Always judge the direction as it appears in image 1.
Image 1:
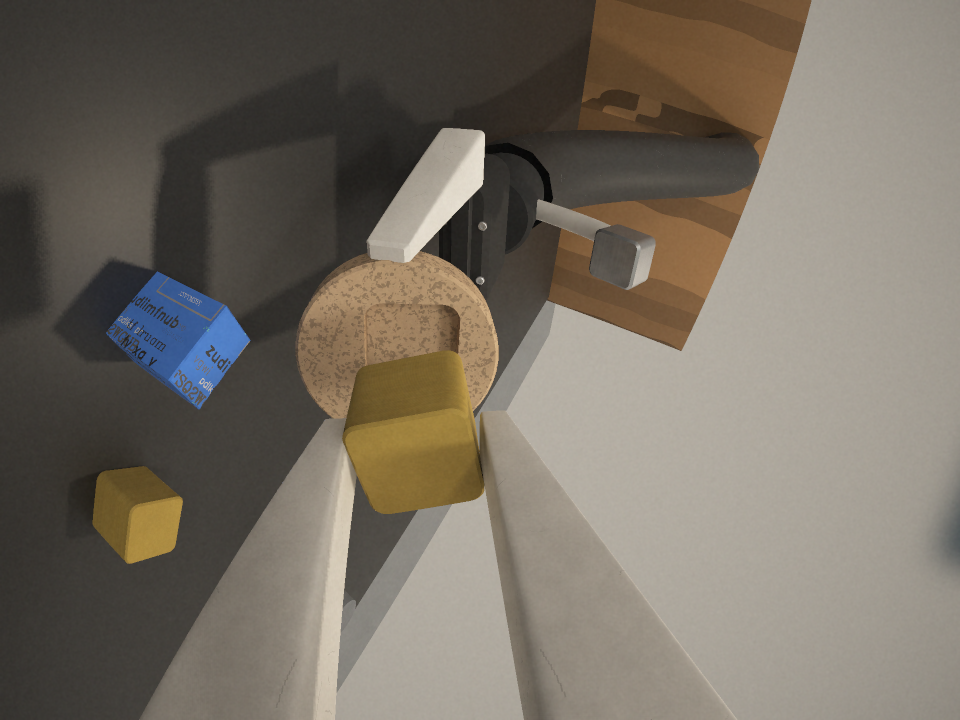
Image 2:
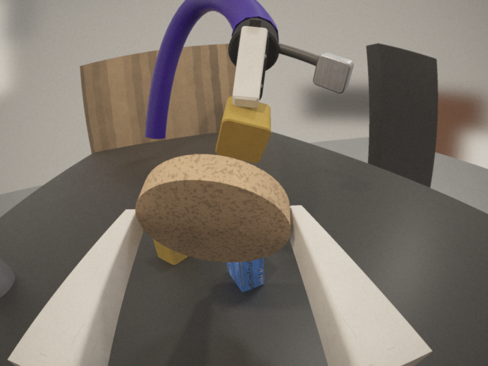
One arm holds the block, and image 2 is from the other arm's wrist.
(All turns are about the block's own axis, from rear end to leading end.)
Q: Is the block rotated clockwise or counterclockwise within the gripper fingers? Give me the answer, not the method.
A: counterclockwise
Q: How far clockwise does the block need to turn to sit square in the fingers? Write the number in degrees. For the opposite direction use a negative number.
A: 10
